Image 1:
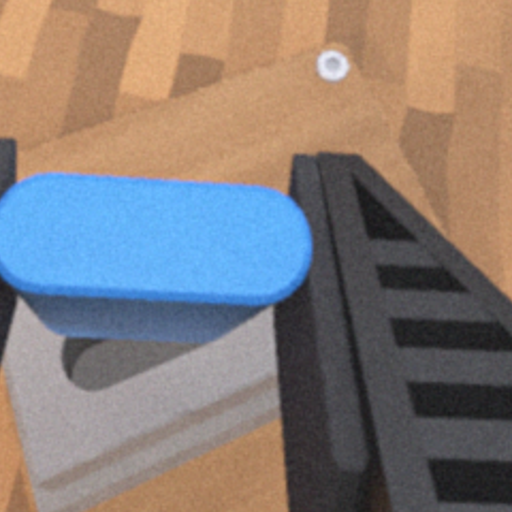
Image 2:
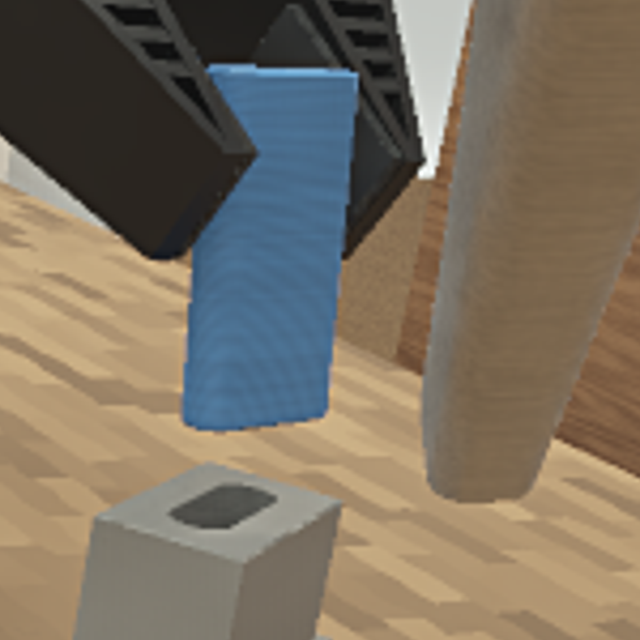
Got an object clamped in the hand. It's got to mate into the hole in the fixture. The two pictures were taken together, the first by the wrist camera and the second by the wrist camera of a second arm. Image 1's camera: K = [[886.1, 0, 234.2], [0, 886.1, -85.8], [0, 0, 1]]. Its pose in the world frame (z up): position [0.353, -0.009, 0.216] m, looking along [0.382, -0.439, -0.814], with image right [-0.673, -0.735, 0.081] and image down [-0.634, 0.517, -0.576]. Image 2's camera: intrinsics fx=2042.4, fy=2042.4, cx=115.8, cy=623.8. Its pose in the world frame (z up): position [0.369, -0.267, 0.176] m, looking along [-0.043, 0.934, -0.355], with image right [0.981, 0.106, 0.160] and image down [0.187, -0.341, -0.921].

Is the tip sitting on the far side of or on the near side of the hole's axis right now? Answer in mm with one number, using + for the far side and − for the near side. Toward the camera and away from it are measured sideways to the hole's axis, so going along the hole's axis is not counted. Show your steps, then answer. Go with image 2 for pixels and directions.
Tip at (254, 420), hole at (224, 506)
Gap along the axis ≈ 11.3 mm
Pushed straight in, it lands at (238, 506)
Its miss has a component of 2.1 px to the far side
Scale that way ≈ 2.35 px/mm
Offset = 2.1 / 2.35 = 0.9 mm
Answer: 0.9
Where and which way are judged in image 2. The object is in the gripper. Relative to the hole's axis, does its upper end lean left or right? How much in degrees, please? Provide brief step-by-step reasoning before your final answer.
Tip at (254, 420)
30 mm back along its center line: (275, 171)
If it were straight, that would be at (301, 176)
The difference has a component of 26.9 px left
At about 8.48 px/mm, that's 26.9 / 8.48 = 3.2 mm
Its upper end leans asin(3.2 / 30) = 6° that way, so its tip points right
Answer: 6° left
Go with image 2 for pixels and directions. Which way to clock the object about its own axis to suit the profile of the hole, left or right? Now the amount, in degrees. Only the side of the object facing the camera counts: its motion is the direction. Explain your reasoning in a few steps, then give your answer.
Across its tip, its midline runs from (192, 428) to (313, 412)
Matched to the hole, that would run from (222, 434) to (285, 406)
So it's rolled about 24° left
Answer: 24° right
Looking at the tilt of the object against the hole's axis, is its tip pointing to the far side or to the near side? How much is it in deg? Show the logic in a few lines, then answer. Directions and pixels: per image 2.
If it were straight, the object would be seen about 75° from end-on
It's seen about 78° from end-on
Its upper end leans 78 - 75 = 3° to the far side, so its tip points to the near side
Answer: 3° to the near side
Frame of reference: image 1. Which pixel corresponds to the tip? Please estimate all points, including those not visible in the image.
(138, 300)
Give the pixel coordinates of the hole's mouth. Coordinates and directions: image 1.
(153, 327)
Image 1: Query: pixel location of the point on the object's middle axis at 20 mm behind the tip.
(143, 277)
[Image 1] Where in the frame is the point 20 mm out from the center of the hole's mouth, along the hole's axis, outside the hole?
(155, 288)
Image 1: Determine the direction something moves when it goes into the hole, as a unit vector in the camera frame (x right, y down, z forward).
[-0.08, 0.58, 0.81]
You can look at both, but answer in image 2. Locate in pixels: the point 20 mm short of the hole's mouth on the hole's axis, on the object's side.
(253, 350)
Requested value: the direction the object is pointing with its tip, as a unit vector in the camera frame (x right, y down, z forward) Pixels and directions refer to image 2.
[-0.06, 0.95, 0.31]
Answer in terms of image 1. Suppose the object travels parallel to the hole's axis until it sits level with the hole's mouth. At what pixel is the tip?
(138, 321)
